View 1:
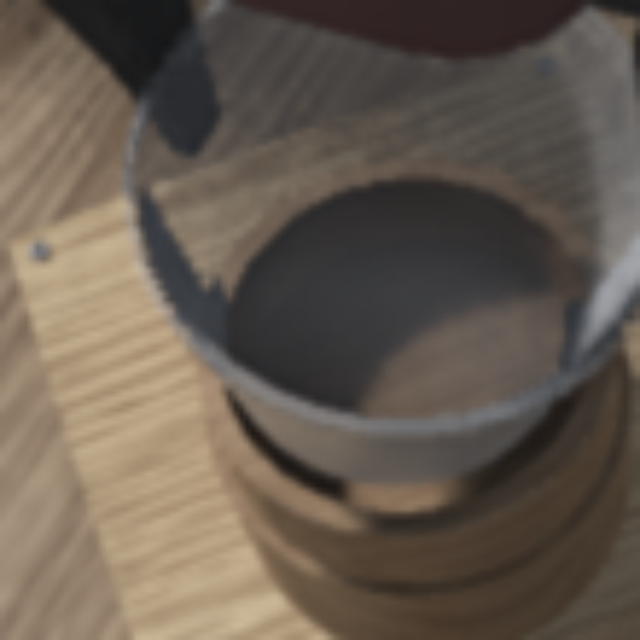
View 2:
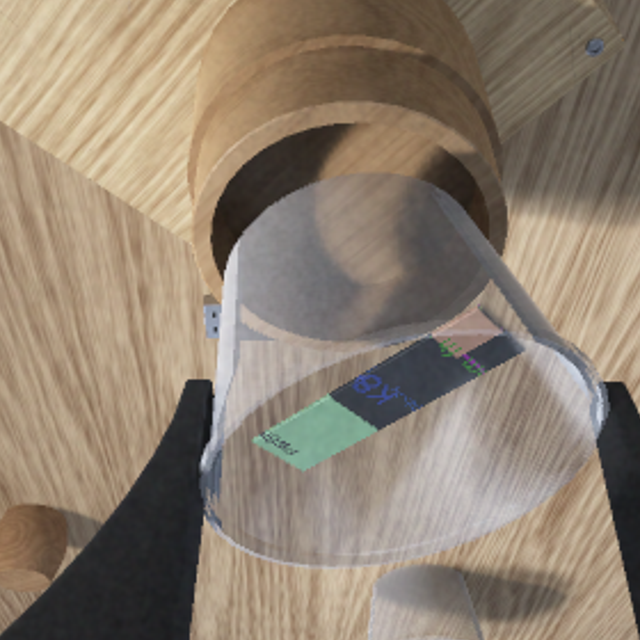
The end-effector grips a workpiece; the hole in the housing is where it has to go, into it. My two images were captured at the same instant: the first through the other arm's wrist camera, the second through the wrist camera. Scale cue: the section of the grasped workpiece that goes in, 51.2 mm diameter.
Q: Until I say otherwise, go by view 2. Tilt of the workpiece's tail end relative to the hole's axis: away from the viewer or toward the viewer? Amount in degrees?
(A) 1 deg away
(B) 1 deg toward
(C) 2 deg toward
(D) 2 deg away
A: D
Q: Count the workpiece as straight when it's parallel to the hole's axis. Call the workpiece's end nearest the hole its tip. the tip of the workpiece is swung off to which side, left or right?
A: left
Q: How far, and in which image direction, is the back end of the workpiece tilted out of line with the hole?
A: 8° to the right
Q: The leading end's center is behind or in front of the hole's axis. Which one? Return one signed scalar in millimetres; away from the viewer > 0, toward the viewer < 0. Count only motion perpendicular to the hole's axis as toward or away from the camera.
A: 1
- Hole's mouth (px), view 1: x=405, y=336
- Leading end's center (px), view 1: x=394, y=318
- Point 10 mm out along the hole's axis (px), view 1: x=398, y=304
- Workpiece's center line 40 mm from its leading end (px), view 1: x=401, y=191
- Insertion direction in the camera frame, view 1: [0.03, 0.54, 0.84]
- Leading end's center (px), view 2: x=353, y=279
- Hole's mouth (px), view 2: x=351, y=246
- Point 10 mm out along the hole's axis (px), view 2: x=354, y=280
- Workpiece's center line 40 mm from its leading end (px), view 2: x=400, y=443
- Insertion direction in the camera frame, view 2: [-0.06, -0.79, 0.62]
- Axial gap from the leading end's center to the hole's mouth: 8 mm
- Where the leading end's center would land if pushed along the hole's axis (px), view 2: x=351, y=252
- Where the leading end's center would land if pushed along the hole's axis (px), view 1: x=400, y=344
